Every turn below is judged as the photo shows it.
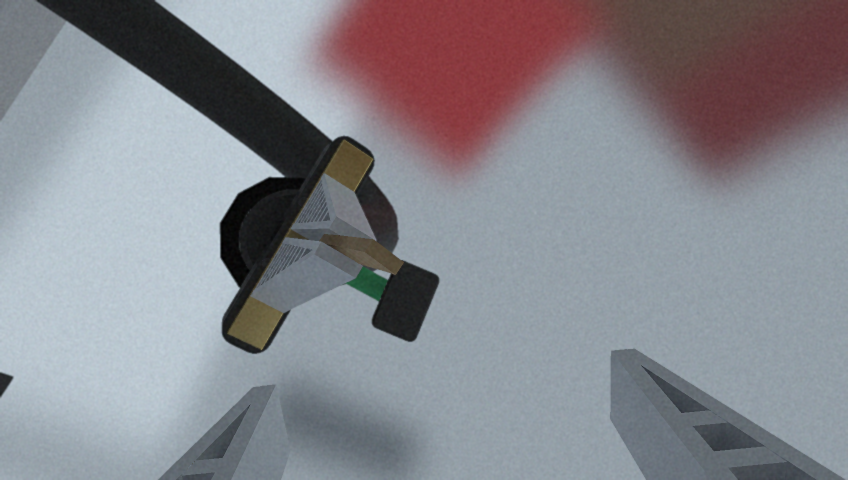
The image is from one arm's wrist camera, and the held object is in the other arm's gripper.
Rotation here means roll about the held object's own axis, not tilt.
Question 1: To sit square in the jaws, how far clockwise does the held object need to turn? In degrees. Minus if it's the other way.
-5
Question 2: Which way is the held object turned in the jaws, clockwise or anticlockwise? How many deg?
5° clockwise
